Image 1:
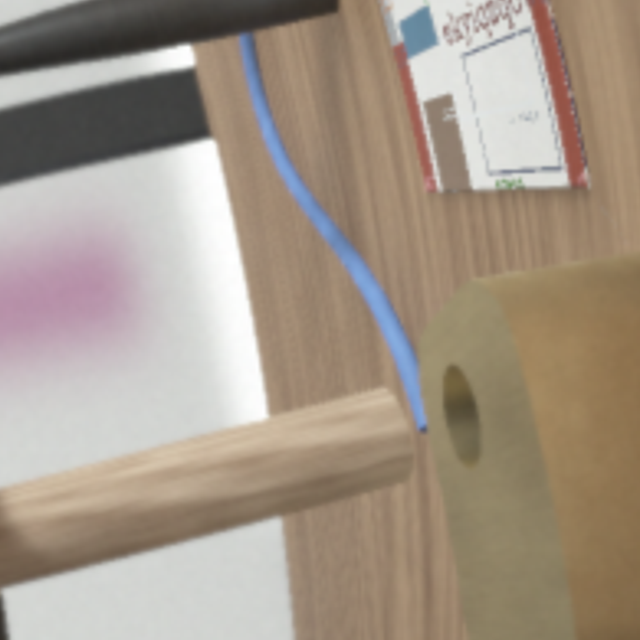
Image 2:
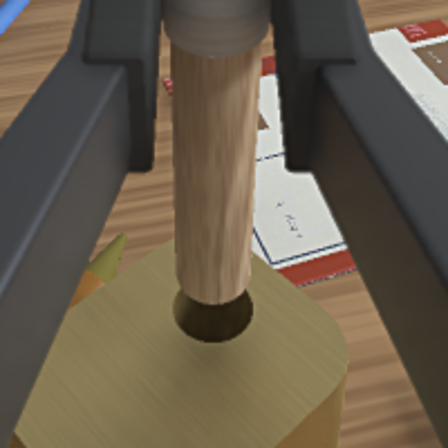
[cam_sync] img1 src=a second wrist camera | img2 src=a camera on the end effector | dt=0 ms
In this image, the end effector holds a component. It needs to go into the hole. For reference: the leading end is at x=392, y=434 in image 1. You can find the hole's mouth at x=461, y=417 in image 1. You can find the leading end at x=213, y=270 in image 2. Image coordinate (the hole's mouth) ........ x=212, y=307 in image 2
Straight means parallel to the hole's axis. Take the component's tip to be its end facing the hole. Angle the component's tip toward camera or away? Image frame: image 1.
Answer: toward
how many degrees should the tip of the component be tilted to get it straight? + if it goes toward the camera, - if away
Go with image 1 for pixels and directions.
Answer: +5.4°
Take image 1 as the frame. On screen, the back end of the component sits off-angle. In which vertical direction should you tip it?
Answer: Up
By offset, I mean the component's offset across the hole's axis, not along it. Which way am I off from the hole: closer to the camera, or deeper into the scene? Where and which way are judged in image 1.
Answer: Closer to the camera.
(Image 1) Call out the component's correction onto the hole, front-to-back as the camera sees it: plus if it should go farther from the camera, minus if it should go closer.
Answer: +1 mm
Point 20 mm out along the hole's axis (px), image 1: x=325, y=443
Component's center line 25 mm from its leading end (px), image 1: x=219, y=481
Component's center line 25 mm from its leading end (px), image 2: x=214, y=173
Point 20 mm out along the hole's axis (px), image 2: x=213, y=226
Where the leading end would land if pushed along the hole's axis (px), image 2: x=213, y=312
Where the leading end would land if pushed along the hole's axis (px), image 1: x=463, y=420
